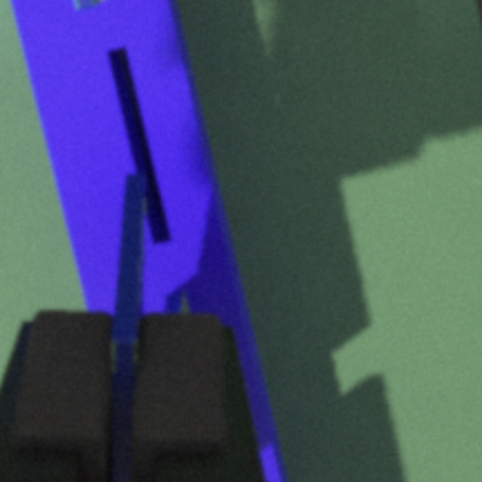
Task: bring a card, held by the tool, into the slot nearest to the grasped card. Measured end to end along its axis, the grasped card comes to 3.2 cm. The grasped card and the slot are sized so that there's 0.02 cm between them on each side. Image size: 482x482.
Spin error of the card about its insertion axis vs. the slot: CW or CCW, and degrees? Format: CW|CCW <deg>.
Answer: CW 15

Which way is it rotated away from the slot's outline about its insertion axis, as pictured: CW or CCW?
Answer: CW

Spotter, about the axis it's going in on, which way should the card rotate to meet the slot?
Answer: Counterclockwise

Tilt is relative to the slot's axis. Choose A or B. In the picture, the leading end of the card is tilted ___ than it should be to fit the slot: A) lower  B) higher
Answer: B

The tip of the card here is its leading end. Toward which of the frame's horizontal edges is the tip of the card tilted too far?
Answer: Toward the top edge

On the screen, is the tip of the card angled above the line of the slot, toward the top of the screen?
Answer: Yes

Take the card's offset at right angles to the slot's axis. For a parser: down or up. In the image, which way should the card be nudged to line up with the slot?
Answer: up

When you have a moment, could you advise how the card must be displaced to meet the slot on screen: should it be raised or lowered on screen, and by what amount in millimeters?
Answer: Raised, 10.7 mm

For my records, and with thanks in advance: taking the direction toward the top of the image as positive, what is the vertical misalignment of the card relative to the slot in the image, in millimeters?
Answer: -10.7 mm

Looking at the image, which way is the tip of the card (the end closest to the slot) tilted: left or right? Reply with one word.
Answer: left

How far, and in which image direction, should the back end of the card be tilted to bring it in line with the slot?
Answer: 2° to the left
